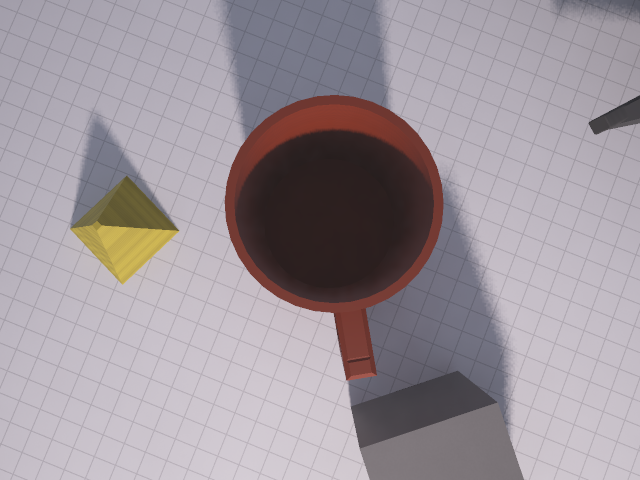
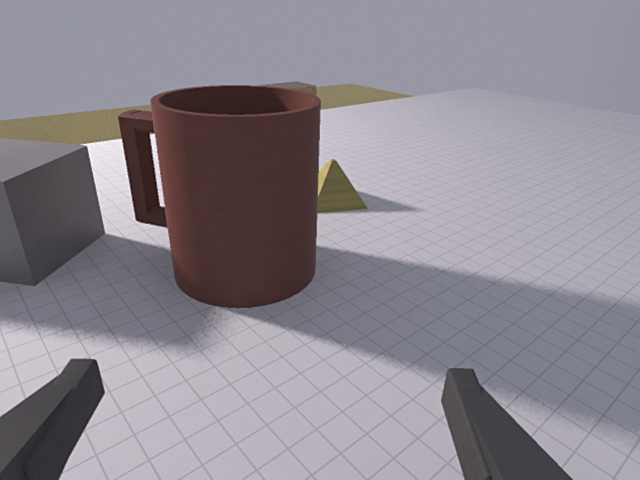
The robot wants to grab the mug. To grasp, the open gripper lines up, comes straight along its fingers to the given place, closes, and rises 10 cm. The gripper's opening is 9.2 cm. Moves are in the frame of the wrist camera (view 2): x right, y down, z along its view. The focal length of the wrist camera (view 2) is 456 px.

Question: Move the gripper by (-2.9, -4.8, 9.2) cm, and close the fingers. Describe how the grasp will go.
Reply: It slips out as the fingers close.

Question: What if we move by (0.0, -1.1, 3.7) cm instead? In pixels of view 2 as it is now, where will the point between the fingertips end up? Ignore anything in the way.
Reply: (284, 317)

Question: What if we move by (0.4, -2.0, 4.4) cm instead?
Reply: (297, 287)

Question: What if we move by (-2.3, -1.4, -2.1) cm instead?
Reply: (163, 347)

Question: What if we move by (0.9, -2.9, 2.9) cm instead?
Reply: (308, 267)

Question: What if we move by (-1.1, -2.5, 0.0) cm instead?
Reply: (233, 289)

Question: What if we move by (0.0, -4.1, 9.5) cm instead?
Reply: (293, 234)

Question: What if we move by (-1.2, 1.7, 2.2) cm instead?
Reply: (241, 413)

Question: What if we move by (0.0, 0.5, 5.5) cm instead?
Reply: (287, 348)
